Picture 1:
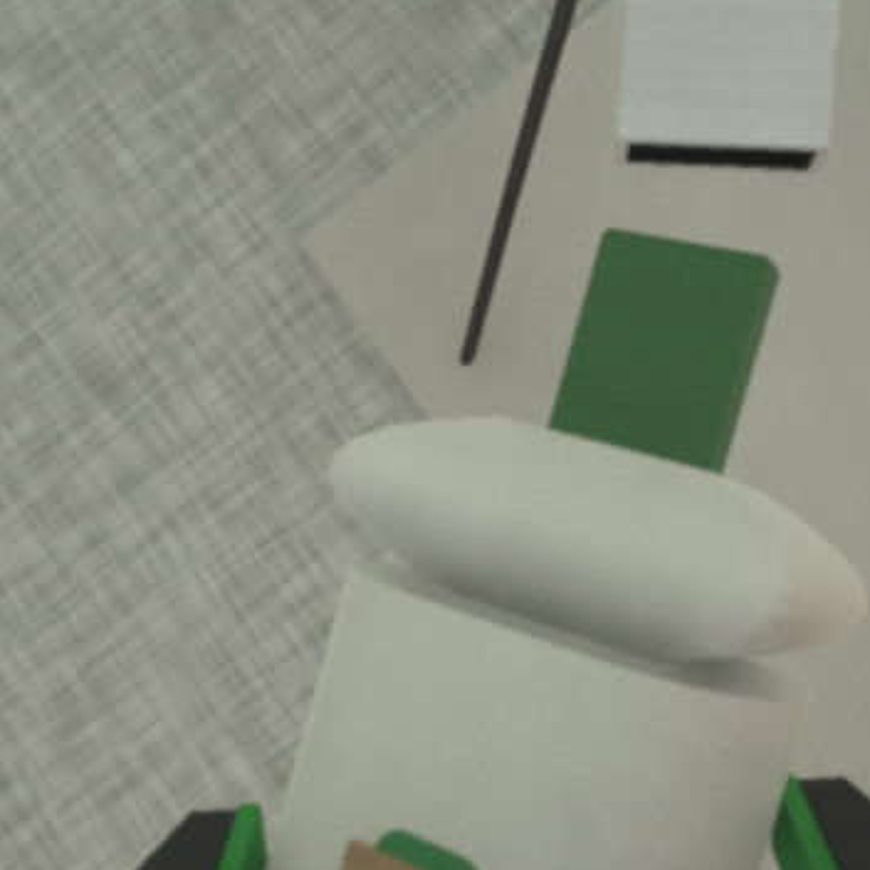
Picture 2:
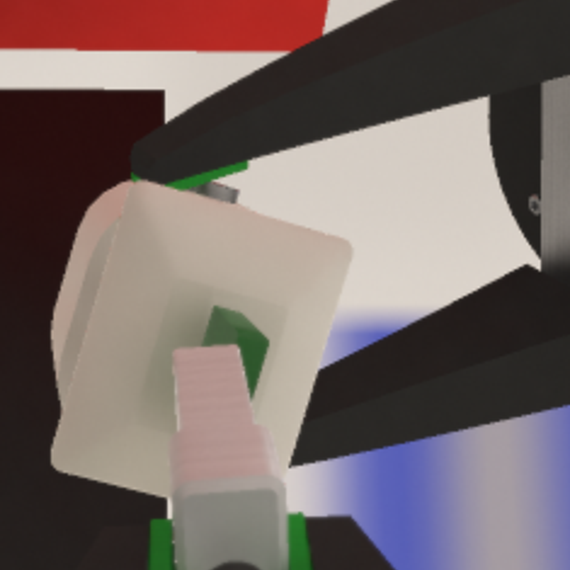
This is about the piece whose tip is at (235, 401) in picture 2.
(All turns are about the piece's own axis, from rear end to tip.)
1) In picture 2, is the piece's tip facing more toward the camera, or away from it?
Toward
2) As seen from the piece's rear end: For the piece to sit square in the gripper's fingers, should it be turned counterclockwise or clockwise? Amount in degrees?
Clockwise, 27°
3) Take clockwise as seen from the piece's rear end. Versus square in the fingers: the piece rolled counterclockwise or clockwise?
Counterclockwise
